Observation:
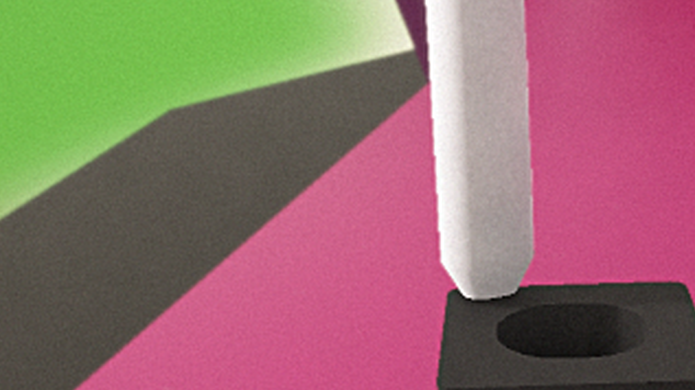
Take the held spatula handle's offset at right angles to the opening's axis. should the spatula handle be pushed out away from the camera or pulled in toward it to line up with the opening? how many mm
pulled in toward the camera, 9.4 mm
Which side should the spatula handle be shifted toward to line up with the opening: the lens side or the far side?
the lens side
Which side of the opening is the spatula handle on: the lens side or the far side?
the far side
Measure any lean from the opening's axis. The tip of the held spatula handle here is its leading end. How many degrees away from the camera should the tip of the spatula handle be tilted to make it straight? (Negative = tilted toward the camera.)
3°
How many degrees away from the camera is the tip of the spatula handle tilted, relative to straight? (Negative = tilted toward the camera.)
-3°
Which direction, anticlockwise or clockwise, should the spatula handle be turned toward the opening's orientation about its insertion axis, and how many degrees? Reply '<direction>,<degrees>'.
clockwise,20
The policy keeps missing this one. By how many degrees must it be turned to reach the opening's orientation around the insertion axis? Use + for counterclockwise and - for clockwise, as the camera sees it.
-20°
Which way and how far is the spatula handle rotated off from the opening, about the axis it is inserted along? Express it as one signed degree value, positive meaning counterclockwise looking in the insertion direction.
+20°
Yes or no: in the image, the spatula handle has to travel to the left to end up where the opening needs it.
No
